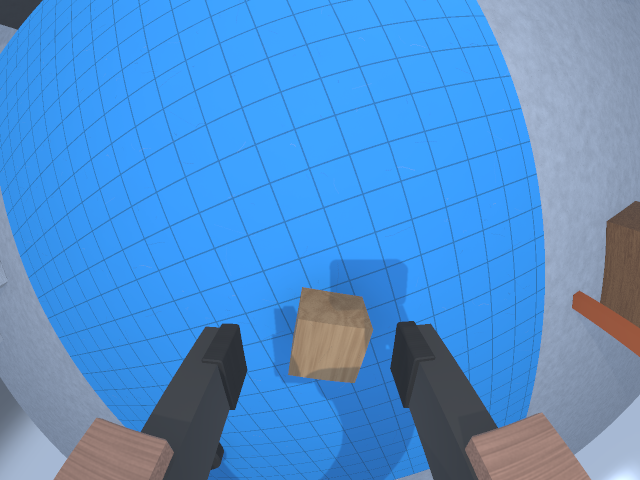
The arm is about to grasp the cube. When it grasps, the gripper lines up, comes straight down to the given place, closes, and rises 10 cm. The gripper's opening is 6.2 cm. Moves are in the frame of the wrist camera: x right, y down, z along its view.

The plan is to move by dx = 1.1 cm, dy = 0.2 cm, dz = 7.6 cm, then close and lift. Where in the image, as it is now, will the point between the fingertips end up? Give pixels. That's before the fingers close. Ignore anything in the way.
[334, 309]

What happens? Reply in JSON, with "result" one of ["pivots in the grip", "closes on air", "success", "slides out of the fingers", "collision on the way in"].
{"result": "success"}
